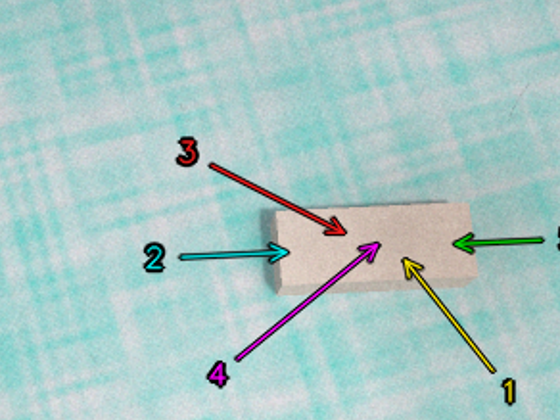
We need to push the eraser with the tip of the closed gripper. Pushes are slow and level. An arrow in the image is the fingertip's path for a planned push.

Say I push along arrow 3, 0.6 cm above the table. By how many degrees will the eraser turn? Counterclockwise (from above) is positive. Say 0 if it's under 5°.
28
